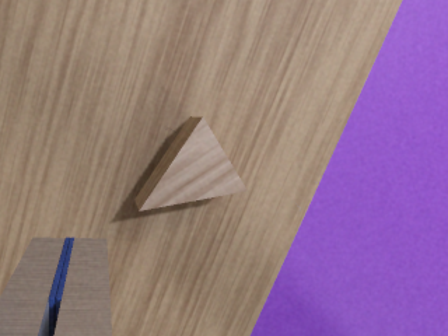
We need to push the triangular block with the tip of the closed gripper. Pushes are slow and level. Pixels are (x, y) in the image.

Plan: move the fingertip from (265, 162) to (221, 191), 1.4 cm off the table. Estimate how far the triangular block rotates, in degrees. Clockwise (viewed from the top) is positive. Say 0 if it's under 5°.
37
